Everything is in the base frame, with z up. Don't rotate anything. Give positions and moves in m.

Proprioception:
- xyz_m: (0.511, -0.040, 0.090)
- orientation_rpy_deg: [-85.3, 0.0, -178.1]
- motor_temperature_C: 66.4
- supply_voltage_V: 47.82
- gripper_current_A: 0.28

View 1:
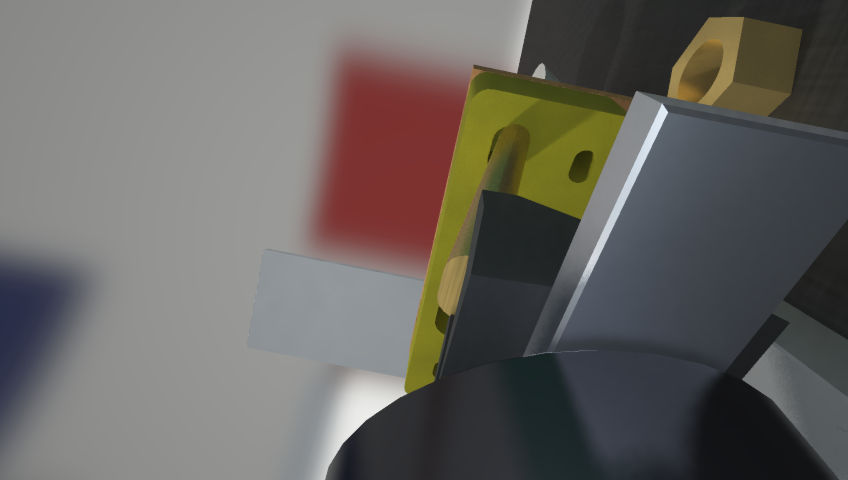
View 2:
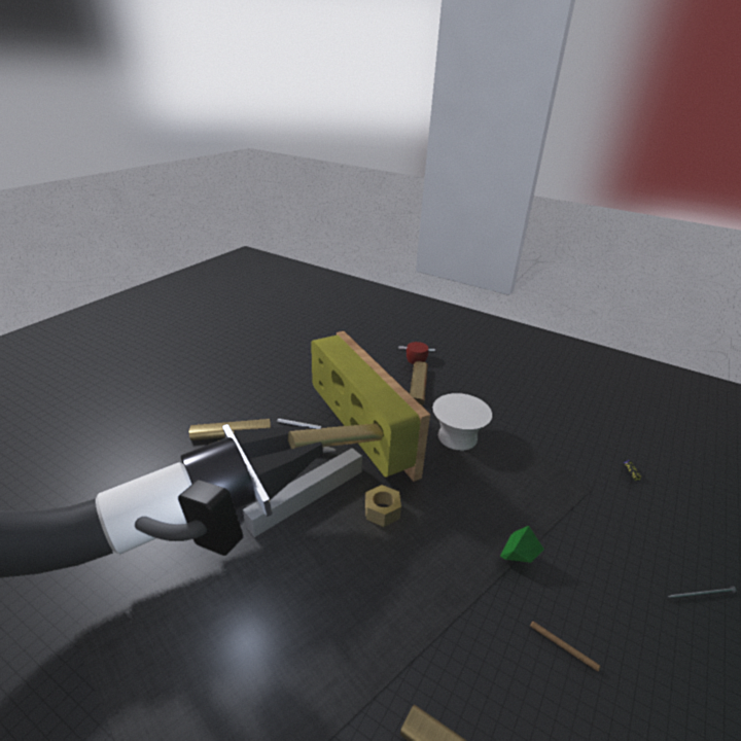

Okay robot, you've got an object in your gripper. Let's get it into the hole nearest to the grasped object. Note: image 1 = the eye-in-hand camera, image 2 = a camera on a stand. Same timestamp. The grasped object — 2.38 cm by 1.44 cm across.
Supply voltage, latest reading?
47.82 V
